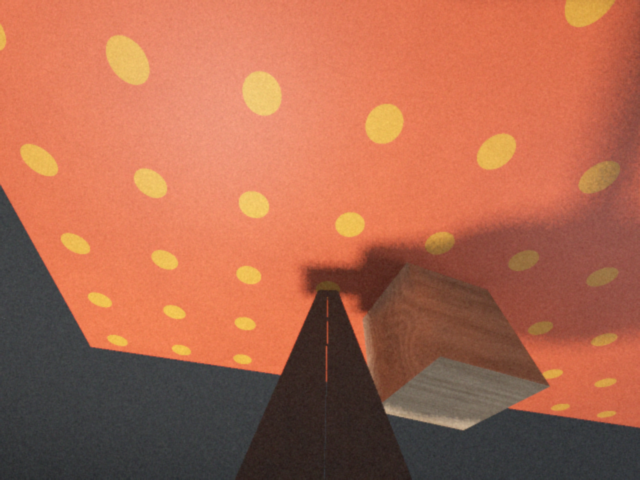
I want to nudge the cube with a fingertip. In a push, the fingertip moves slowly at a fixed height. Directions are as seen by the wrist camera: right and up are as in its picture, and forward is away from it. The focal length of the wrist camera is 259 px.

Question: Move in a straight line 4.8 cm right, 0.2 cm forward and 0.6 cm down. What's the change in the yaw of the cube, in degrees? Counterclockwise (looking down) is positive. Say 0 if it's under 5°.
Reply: -32
